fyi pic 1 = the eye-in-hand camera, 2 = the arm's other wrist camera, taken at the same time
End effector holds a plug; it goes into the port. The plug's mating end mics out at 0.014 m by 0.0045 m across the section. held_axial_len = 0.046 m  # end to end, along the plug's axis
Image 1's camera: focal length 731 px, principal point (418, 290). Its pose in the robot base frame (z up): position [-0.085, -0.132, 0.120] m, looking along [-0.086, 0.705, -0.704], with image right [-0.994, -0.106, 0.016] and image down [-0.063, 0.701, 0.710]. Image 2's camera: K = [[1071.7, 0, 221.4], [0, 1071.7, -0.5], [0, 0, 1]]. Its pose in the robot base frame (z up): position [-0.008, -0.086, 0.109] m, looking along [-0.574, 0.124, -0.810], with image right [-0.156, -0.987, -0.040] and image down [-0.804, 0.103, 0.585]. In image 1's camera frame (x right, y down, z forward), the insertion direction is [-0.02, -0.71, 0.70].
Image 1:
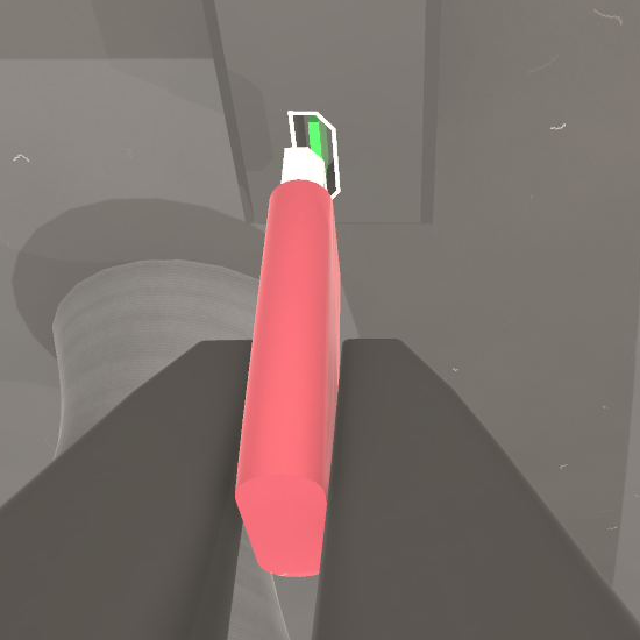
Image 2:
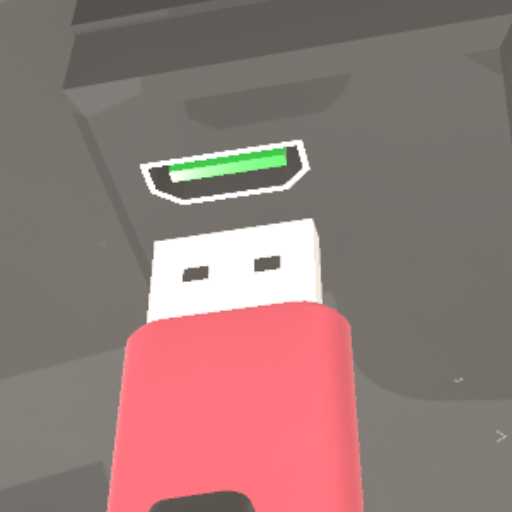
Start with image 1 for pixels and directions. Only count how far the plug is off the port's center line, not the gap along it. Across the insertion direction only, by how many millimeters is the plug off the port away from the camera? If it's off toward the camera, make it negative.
-1.4 mm

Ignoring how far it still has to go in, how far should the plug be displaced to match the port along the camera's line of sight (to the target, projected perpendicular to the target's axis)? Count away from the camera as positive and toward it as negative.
+1.4 mm

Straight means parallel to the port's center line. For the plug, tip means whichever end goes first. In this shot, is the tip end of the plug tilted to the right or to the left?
It's tilted to the left.
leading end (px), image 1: (309, 192)
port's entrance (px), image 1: (316, 161)
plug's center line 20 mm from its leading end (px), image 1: (302, 307)
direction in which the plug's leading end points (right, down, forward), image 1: [-0.07, -0.71, 0.70]
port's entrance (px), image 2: (227, 174)
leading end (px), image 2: (239, 244)
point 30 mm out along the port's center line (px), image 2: (212, 475)
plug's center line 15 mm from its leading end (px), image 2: (235, 401)
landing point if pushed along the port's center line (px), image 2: (241, 172)
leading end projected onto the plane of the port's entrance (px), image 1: (315, 152)

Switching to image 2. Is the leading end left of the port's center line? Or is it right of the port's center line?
right

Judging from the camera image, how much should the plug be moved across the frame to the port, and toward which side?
1.3 mm toward the left
